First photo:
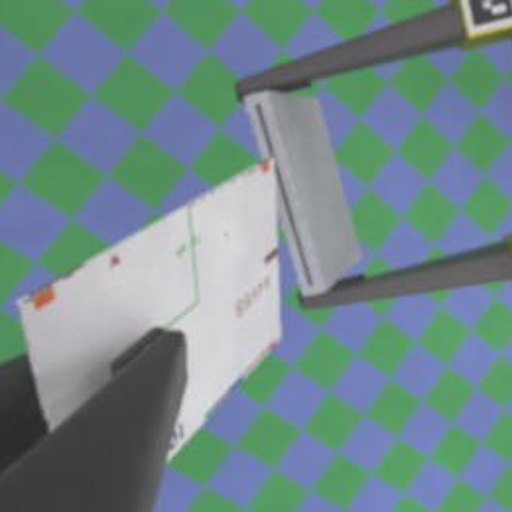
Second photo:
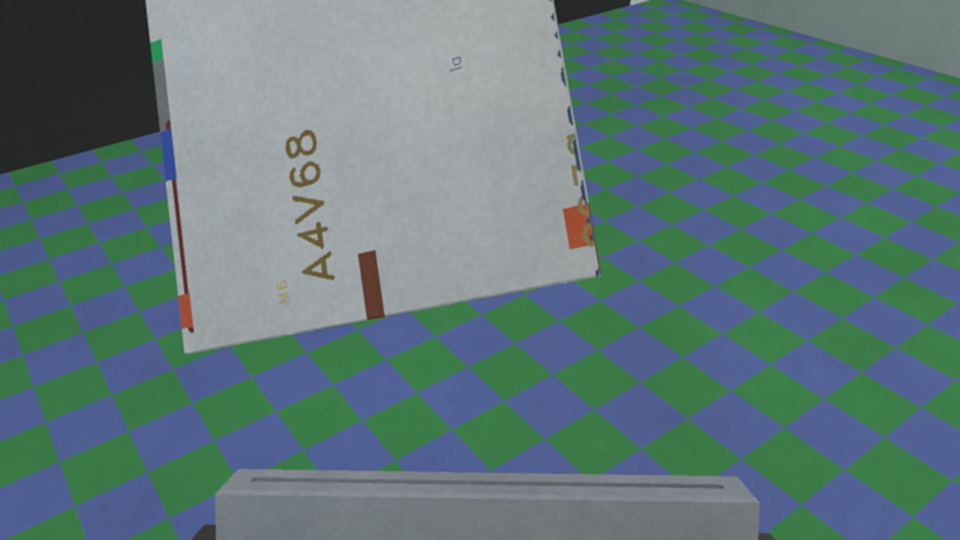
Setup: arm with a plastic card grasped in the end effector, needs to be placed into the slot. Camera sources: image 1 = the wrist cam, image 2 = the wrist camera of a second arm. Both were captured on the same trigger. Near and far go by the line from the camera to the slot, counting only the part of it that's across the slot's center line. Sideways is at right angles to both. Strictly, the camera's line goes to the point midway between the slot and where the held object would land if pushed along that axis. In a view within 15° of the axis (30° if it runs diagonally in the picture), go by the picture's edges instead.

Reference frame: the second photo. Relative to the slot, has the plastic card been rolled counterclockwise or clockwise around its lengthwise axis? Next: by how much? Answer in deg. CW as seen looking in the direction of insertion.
clockwise, 20.6°
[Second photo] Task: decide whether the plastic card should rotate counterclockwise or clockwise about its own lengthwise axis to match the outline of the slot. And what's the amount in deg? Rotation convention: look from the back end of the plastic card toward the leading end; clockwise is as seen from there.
counterclockwise, 20.6°
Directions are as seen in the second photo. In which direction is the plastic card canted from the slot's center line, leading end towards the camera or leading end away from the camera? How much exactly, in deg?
towards, 13.1°
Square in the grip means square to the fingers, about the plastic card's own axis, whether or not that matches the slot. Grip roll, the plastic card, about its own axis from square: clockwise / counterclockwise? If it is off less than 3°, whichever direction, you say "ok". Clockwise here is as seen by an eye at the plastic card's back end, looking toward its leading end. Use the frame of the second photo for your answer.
ok
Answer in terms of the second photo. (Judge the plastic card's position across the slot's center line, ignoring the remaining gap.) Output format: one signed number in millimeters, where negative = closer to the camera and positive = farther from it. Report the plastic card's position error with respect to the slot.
1.8
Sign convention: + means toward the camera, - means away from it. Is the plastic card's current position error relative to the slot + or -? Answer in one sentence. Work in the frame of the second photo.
The error is -.
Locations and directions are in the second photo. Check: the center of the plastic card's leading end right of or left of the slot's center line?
left
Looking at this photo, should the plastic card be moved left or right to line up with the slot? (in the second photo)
It should be moved right.
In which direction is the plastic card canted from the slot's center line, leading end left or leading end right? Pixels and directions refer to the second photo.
right
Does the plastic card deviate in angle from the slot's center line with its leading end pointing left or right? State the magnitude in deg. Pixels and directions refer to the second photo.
right, 8.6°
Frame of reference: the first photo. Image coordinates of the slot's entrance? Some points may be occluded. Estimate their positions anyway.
[285, 197]
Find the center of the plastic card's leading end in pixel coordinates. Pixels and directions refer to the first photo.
[276, 253]
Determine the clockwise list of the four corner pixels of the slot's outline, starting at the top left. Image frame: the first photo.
[256, 108], [260, 107], [312, 281], [308, 282]
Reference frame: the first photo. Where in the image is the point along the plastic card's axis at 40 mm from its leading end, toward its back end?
[197, 319]
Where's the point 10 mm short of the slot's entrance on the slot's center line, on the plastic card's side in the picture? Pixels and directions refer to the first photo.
[274, 201]
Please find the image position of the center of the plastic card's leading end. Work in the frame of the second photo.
[371, 319]
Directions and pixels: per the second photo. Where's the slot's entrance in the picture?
[486, 482]
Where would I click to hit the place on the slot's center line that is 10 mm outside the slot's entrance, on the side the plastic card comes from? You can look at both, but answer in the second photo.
[487, 398]
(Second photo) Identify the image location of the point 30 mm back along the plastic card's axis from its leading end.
[336, 69]
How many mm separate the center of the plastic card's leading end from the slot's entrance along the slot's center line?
18.8 mm
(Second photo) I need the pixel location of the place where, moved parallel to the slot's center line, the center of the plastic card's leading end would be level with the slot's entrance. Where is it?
[371, 478]
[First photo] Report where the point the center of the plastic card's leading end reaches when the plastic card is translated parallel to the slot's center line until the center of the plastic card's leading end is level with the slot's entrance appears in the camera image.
[295, 242]
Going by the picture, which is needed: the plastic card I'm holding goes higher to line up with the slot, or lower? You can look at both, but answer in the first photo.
higher
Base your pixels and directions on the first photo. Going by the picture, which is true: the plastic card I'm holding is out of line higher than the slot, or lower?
lower
